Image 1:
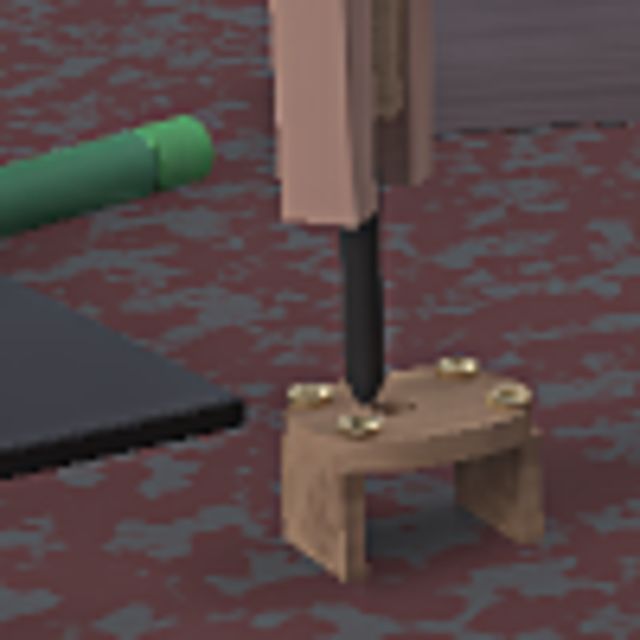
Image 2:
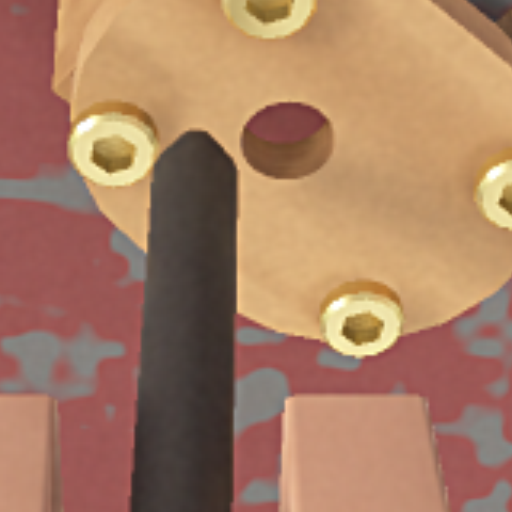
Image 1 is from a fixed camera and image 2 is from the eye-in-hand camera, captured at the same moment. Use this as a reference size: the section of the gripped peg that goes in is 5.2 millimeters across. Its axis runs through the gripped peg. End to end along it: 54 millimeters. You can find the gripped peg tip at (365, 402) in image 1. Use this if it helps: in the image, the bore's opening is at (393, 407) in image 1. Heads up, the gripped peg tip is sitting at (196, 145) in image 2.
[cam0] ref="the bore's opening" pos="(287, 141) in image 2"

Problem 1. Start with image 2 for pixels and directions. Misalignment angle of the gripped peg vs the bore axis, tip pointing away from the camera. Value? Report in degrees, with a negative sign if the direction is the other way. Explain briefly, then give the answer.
If it were straight, the gripped peg would be seen about 35° from end-on
It's seen about 36° from end-on
Its tail end leans 36 - 35 = 1° away from the camera, so its tip points toward the camera
Answer: -1
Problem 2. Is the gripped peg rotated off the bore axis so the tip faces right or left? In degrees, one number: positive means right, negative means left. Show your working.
Tip at (196, 145)
20 mm back along its center line: (187, 365)
If it were straight, that would be at (199, 362)
The difference has a component of 12.6 px left
At about 18.58 px/mm, that's 12.6 / 18.58 = 0.7 mm
Its tail end leans asin(0.7 / 20) = 2° that way, so its tip points right
Answer: 2
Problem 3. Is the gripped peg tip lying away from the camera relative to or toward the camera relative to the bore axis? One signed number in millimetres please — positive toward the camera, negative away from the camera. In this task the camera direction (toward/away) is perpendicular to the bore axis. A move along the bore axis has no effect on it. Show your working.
Image 2: tip at (196, 145), bore at (287, 141)
Image 1: tip at (365, 402), bore at (393, 407)
Let g be the gap along the axis, d the offset away from image 2's camera, and s the offset to the right in image 2
s ≈ -5.6 mm
In image 2 it looks -0.2 mm out along the axis: 0.58 g + 0.81 d + 0.03 s = -0.2
In image 1 it looks 0.7 mm out along the axis: 0.95 g - 0.11 d + 0.31 s = 0.7
Solving: g = 2.4 mm, d = -1.7 mm
Answer: 1.7
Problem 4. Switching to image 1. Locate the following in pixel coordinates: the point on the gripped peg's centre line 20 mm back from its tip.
(361, 252)
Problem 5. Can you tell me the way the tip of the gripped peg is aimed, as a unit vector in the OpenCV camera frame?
[0.03, 0.95, 0.32]
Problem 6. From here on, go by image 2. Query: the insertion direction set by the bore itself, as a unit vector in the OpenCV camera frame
[0.00, -0.69, 0.72]
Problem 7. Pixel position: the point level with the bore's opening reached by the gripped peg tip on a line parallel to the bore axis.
(196, 122)
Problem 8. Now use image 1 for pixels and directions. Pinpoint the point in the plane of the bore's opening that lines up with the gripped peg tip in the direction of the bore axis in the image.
(366, 420)
